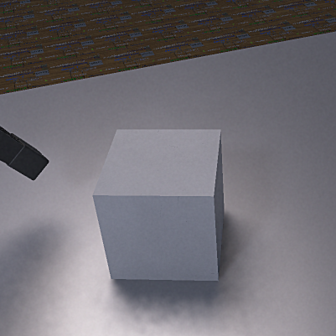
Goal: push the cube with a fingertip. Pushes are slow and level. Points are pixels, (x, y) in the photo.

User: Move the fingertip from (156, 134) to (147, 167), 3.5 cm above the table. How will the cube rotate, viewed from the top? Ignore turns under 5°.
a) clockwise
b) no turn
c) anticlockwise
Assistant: c
